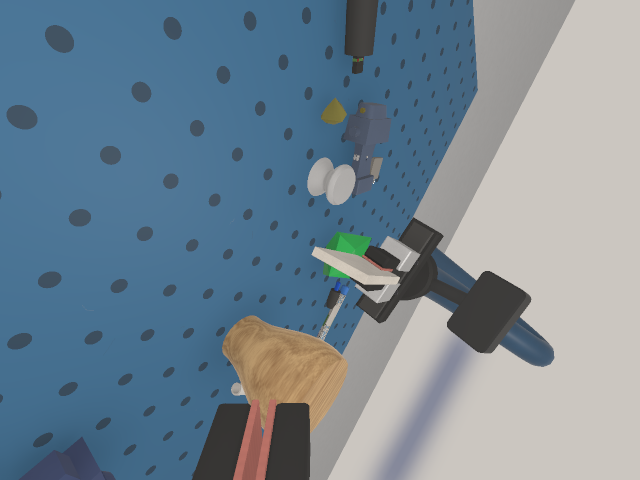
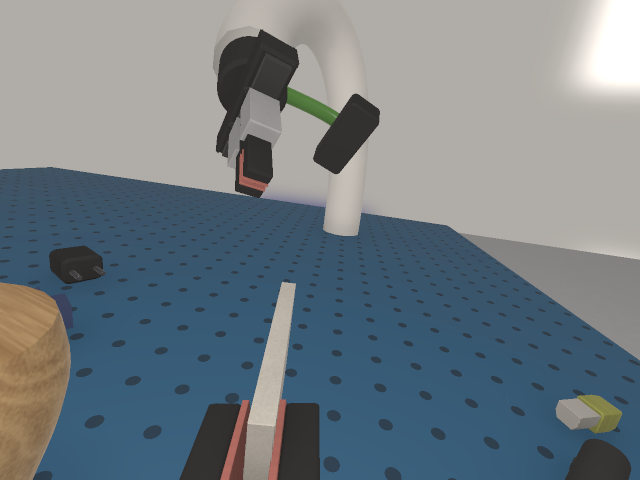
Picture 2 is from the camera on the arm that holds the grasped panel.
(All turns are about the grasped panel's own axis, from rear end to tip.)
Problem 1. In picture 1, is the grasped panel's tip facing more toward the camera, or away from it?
Toward
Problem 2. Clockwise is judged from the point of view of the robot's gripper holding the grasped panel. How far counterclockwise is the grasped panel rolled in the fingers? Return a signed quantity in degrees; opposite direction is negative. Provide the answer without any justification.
-8
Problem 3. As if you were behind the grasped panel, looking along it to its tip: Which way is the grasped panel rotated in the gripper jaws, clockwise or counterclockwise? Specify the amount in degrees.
Clockwise, 8°
